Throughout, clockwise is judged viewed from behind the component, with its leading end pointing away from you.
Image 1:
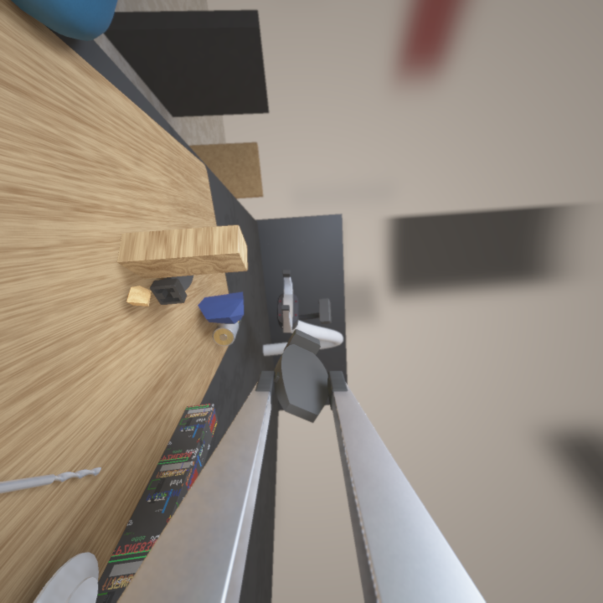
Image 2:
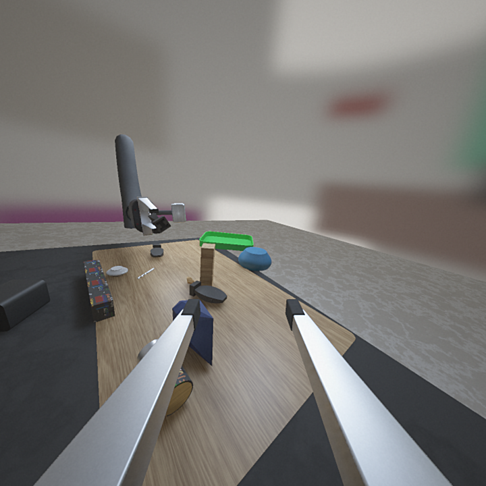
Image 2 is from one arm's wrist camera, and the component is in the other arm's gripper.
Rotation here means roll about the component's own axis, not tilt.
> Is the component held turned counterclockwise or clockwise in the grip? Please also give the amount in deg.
Clockwise, 27 degrees
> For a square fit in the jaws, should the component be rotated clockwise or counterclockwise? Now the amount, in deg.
Counterclockwise, 27 degrees
